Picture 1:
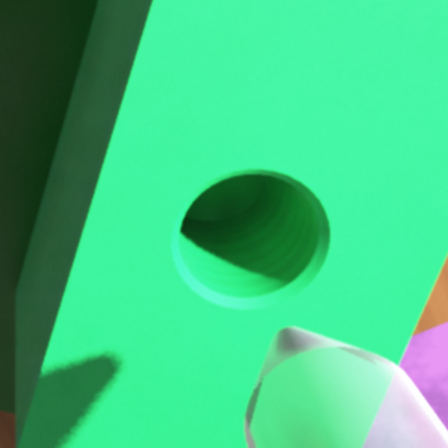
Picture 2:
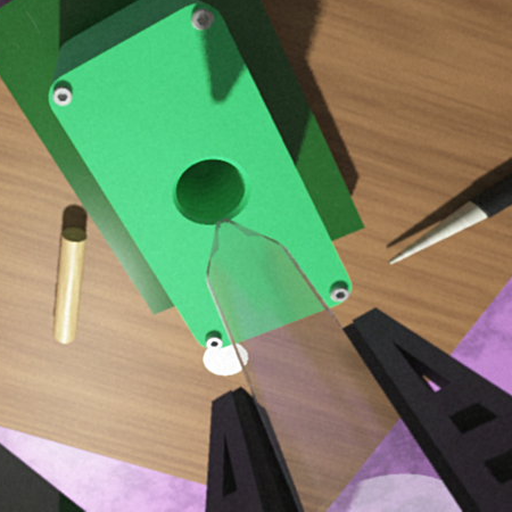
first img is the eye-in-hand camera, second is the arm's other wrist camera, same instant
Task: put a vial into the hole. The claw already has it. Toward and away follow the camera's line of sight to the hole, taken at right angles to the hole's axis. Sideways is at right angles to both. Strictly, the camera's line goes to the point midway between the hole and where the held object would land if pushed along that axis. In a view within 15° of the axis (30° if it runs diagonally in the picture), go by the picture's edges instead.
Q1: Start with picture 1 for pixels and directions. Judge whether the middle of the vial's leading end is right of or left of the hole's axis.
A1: left

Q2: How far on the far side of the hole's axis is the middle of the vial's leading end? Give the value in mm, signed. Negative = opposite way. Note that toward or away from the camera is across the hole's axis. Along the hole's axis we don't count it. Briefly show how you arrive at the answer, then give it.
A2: Picture 1: leading end at (290, 343), hole at (250, 240)
Picture 2: leading end at (224, 226), hole at (211, 191)
Let g be the gap along the axis, d the offset away from picture 1's camera, and s the offset to the right in picture 1
s ≈ -1.8 mm
In picture 1 it looks 15.2 mm out along the axis: 0.49 g + 0.87 d + 0.01 s = 15.2
In picture 2 it looks 10.1 mm out along the axis: 0.54 g - 0.61 d + 0.59 s = 10.1
Solving: g = 24.7 mm, d = 3.6 mm
=> 3.6

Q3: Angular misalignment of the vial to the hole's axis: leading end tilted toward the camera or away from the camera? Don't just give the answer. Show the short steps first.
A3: If it were straight, the vial would be seen about 35° from end-on
It's seen about 33° from end-on
Its tail end leans 35 - 33 = 2° toward the camera, so its leading end points away from the camera
=> away
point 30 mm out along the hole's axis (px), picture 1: (303, 339)
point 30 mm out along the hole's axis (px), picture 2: (239, 246)
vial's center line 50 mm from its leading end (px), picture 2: (311, 386)
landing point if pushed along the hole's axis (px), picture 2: (203, 184)
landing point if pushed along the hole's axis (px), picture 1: (248, 261)
